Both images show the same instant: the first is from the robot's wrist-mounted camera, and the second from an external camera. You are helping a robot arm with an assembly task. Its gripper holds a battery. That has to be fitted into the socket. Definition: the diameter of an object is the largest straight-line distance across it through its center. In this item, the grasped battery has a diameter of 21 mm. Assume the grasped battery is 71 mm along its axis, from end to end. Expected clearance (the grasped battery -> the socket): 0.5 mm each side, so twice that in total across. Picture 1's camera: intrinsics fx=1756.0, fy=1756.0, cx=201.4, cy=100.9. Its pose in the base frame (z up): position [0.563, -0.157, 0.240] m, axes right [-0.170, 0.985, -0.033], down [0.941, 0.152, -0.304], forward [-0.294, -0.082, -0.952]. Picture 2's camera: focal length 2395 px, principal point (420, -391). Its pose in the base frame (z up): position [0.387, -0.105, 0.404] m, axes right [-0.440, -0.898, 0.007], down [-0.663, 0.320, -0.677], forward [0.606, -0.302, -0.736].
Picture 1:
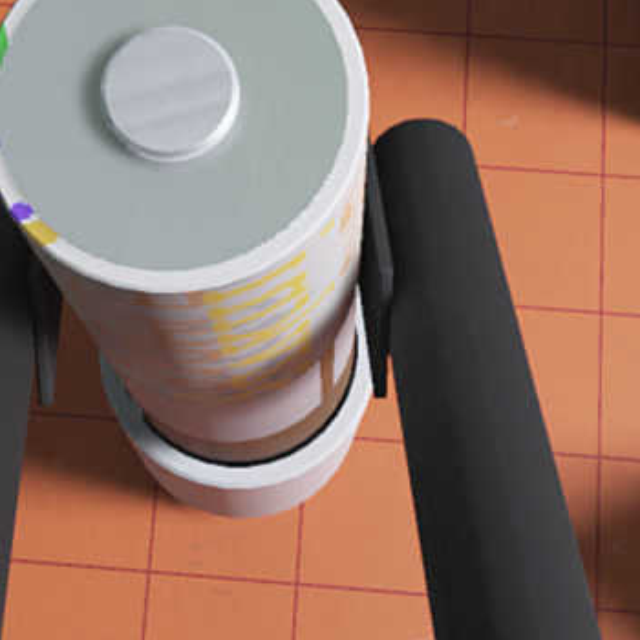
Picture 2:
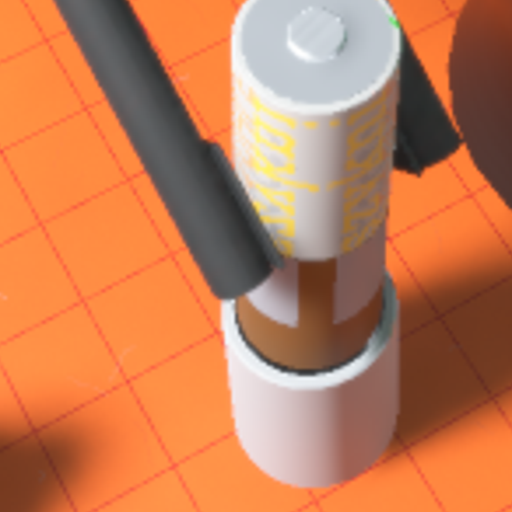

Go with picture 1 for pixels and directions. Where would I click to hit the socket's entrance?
(237, 345)
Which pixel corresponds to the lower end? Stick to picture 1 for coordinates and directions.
(237, 344)
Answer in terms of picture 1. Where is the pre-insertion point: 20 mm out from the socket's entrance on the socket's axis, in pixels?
(234, 303)
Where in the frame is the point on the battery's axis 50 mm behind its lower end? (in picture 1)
(198, 197)
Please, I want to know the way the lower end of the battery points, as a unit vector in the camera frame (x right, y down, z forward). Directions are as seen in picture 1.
[0.07, 0.32, 0.95]
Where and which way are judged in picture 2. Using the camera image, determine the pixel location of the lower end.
(309, 302)
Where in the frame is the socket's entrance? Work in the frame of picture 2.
(309, 304)
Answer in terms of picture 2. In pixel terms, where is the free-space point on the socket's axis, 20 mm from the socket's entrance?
(305, 238)
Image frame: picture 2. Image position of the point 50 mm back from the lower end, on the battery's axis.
(314, 122)
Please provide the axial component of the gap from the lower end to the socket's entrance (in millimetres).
1 mm
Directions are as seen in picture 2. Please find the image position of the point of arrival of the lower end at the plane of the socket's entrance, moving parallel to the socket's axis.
(309, 304)
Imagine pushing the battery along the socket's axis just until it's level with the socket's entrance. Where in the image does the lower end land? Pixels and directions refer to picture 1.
(238, 346)
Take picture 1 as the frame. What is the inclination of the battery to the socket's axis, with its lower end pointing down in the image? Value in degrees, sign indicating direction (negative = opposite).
1
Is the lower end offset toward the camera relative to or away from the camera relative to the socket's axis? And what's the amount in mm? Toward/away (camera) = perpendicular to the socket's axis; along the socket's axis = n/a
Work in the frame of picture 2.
0 mm
